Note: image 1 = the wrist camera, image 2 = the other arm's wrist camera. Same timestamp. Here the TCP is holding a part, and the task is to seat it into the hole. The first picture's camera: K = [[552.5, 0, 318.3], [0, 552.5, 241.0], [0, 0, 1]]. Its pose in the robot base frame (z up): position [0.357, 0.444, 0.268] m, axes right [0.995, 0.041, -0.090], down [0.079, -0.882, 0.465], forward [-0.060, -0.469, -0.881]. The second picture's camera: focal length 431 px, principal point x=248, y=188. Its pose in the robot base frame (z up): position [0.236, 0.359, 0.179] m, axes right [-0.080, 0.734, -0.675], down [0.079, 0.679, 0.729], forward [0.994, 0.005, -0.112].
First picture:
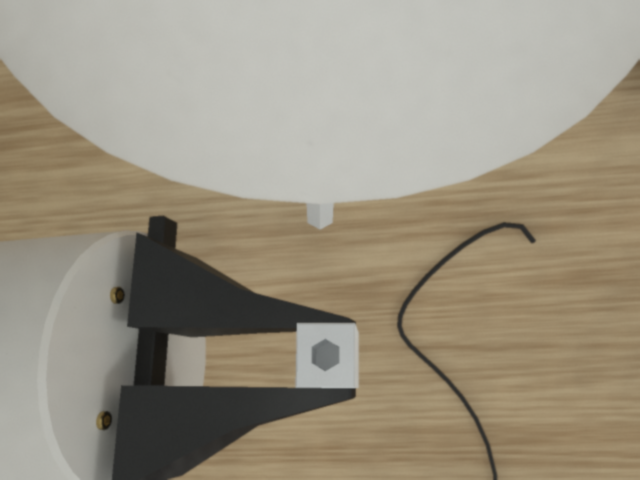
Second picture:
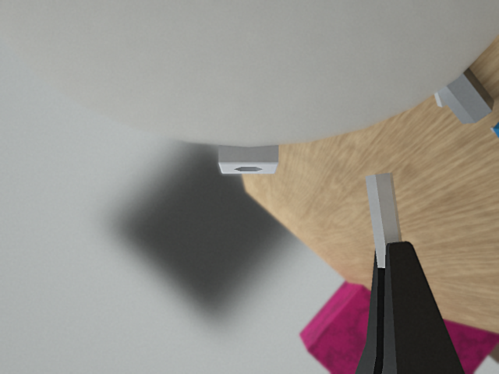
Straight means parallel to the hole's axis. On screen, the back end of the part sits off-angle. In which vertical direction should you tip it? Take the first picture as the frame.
Down
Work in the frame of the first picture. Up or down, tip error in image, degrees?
Down 7°
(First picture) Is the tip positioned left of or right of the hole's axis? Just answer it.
Left
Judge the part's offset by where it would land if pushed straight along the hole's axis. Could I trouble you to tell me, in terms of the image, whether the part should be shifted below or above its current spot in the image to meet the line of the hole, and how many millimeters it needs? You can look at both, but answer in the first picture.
Below, 35 mm
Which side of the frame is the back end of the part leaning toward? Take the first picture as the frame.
Right
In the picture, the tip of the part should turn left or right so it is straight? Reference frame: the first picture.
right
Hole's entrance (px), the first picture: x=325, y=354
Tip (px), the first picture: x=320, y=216
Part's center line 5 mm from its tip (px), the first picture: x=320, y=207
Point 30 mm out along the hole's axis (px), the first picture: x=310, y=345
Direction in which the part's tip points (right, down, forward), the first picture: [0.00, 0.38, 0.93]
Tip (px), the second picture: x=378, y=174
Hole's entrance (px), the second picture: x=248, y=169
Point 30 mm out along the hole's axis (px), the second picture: x=248, y=281
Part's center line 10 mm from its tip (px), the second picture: x=383, y=211
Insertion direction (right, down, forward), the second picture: [0.00, -0.99, 0.15]
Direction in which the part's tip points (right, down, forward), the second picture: [-0.13, -0.99, 0.04]
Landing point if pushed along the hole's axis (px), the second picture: x=378, y=168
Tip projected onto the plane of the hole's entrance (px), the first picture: x=320, y=218
